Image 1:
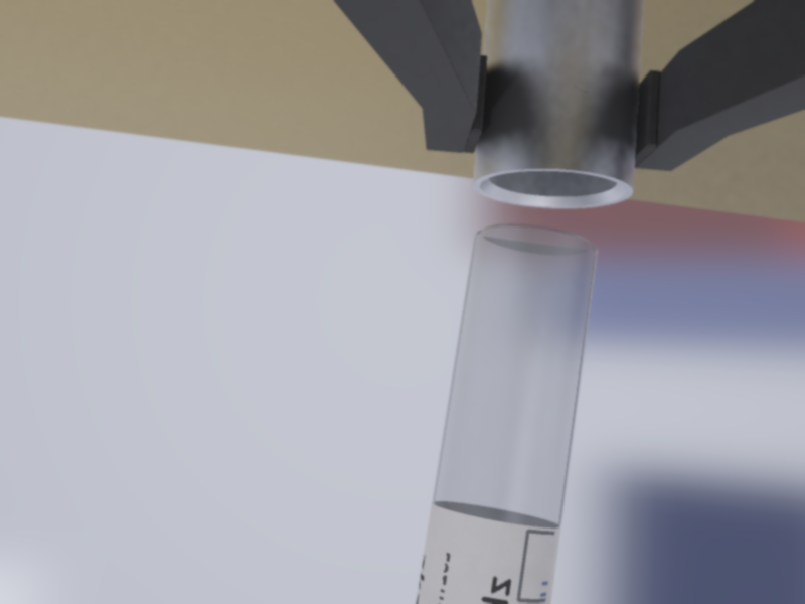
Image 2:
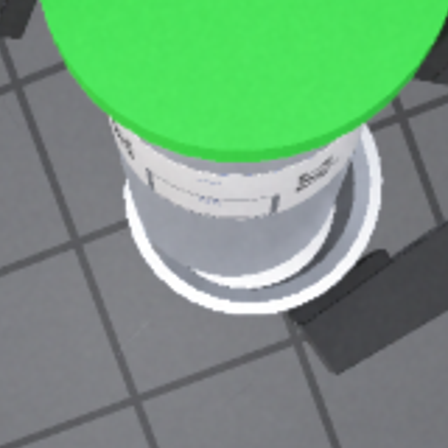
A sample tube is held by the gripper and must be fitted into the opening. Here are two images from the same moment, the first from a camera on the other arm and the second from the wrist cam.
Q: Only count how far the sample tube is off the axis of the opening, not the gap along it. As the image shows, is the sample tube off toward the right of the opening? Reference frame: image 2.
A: No

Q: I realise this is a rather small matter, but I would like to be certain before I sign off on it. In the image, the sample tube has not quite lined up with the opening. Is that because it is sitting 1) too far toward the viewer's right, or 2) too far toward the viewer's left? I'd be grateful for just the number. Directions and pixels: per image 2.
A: 2

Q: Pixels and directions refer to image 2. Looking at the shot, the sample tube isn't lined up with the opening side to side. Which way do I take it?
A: Right

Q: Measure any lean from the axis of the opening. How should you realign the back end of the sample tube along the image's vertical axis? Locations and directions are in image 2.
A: Tilt it down

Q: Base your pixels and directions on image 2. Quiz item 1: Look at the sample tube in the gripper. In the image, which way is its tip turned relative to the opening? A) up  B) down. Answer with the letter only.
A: B

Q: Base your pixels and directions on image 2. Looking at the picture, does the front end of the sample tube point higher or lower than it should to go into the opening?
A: lower

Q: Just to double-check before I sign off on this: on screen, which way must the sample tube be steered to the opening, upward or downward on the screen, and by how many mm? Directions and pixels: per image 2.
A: Downward, 1.1 mm

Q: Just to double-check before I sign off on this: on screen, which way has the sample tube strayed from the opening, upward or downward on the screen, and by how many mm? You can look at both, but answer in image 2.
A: Upward, 1.1 mm

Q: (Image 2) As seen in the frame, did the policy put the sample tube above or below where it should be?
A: Above
